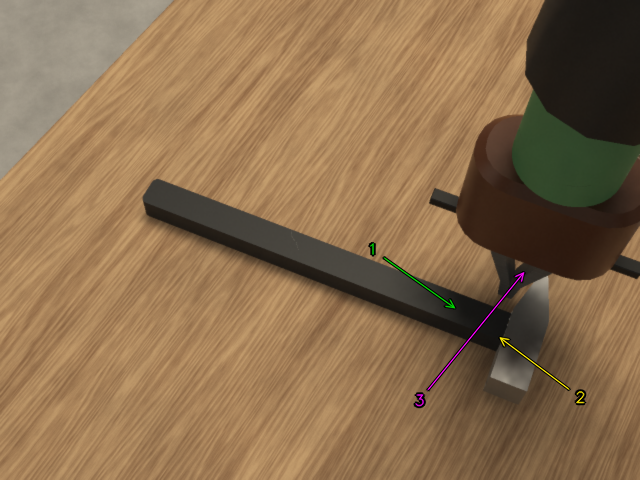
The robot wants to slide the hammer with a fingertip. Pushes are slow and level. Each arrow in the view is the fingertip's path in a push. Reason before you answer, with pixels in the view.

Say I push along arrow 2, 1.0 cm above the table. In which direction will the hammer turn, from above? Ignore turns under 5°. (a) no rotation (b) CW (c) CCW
Center of mass: (487, 328)
Path: (568, 389) to (500, 338)
The line of the push goes through the center of mass.
That leaves almost no lever to turn it.
Answer: a
